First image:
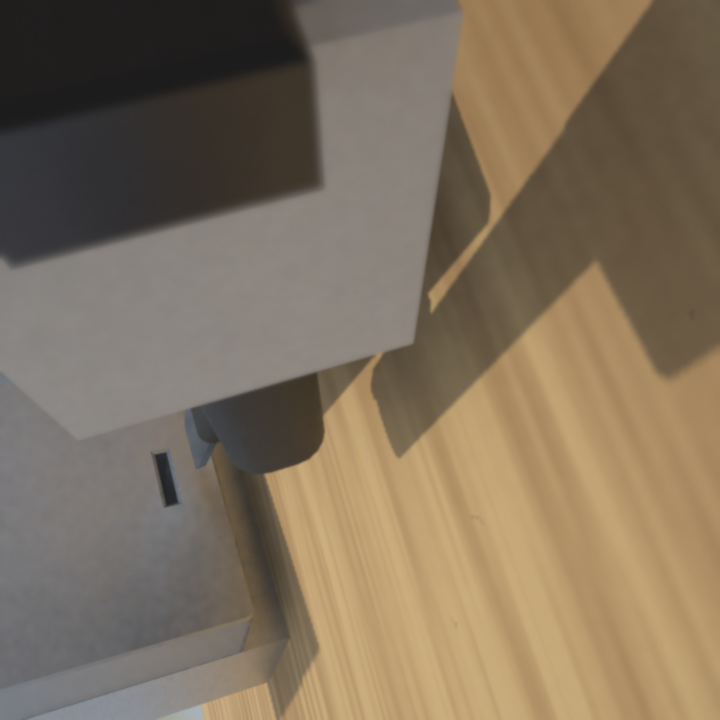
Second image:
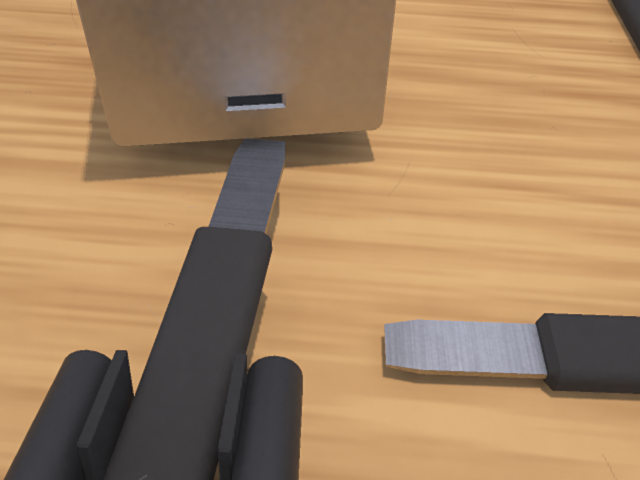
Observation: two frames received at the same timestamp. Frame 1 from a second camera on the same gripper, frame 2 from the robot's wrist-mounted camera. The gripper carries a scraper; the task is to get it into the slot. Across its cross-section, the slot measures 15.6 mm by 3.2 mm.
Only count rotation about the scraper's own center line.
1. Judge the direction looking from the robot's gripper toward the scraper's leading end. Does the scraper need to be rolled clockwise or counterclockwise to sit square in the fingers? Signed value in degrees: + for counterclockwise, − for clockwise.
-3

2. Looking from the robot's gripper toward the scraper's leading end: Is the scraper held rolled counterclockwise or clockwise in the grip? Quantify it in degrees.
3° counterclockwise

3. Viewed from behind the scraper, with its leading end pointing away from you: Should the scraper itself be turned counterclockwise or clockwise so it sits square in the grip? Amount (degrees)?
3° clockwise
